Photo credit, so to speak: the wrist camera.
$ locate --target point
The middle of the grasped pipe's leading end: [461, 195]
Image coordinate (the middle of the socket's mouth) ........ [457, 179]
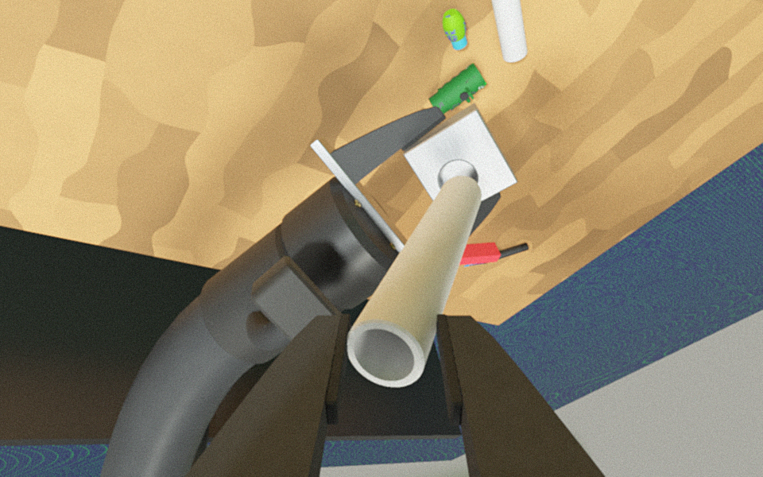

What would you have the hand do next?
Swing the grasped pipe's back end 9° right, pivoting on its tip. Shift the grasped pipe 2 mm left and 1 mm away from the camera. Then slide it straight in.
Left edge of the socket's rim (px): [439, 179]
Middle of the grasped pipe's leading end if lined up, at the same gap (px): [457, 196]
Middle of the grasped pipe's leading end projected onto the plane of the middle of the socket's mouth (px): [460, 178]
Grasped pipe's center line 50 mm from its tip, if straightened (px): [461, 237]
